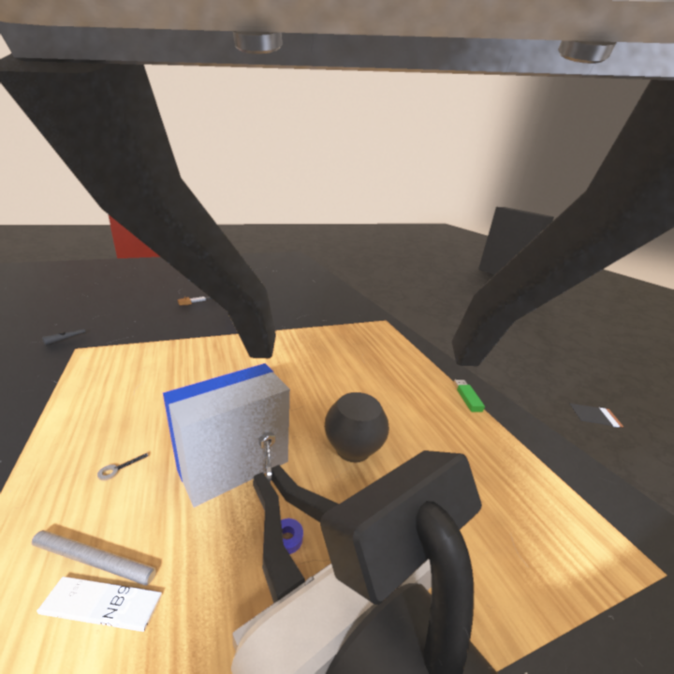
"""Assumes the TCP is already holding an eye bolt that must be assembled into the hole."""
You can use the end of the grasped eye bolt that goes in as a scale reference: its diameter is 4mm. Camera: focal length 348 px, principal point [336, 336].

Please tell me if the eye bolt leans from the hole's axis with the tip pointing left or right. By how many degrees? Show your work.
Tip at [266, 442]
30 mm back along its center line: [268, 477]
If it were straight, that would be at [287, 471]
The difference has a component of 19.3 px left
At about 1.65 px/mm, that's 19.3 / 1.65 = 11.7 mm
Its tail end leans asin(11.7 / 30) = 23° that way, so its tip points right
Answer: 23° right
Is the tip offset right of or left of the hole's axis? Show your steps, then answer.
Tip at [266, 442], hole at [268, 442]
Gap along the axis ≈ 2.1 mm
Pushed straight in, it lands at [265, 440]
Its miss has a component of 1.7 px left
Scale that way ≈ 1.46 px/mm
Offset = 1.7 / 1.46 = 1.2 mm
Answer: left
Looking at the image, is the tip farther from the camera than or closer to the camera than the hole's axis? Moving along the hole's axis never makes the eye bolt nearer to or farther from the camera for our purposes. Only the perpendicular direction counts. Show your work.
Tip at [266, 442], hole at [268, 442]
Gap along the axis ≈ 2.1 mm
Pushed straight in, it lands at [265, 440]
Its miss has a component of 3.5 px closer to the camera
Scale that way ≈ 0.89 px/mm
Offset = 3.5 / 0.89 = 3.9 mm
Answer: closer
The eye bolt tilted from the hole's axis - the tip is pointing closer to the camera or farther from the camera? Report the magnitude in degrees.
10° farther
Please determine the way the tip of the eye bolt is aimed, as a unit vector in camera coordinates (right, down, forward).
[-0.21, -0.49, 0.85]
